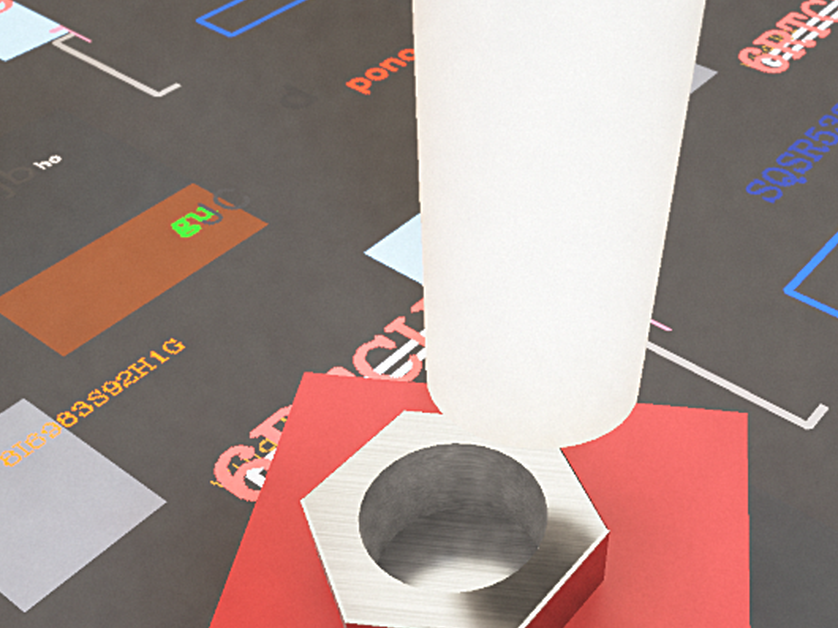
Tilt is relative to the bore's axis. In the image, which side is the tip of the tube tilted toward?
Left

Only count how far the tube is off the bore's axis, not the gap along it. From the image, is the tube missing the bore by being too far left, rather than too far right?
No

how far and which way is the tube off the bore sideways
11 mm right

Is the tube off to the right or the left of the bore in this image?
The right

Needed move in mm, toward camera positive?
3 mm

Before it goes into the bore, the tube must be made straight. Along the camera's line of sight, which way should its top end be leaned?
Toward the camera

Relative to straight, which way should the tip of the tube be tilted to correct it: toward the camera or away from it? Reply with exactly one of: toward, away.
away

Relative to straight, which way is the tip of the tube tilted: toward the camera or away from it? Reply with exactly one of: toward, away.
toward
